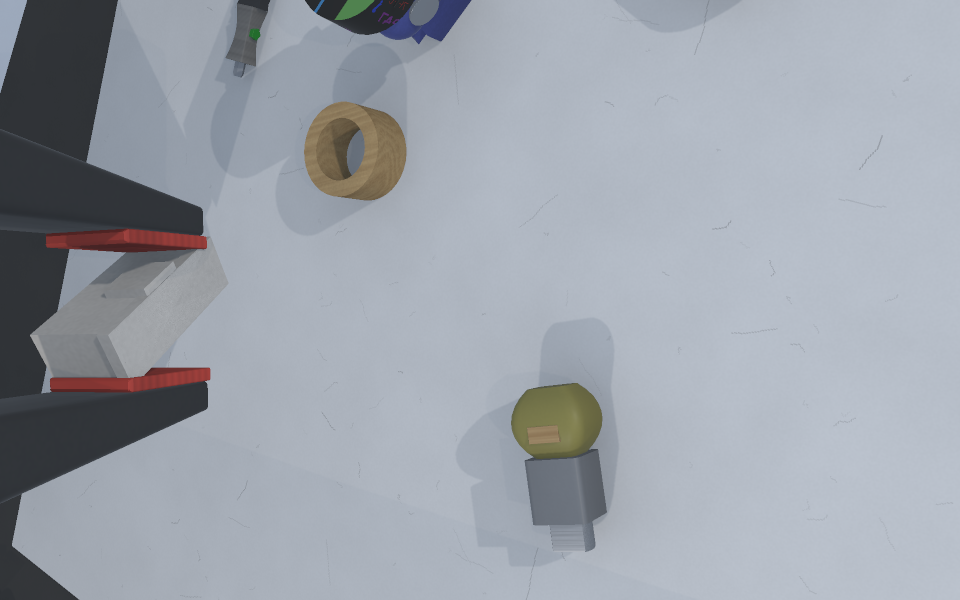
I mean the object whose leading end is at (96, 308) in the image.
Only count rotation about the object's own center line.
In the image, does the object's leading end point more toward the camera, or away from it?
Away

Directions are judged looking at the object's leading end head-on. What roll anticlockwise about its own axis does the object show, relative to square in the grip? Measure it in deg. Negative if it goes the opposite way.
-32

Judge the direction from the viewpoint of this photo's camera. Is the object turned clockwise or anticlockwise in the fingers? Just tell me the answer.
Anticlockwise
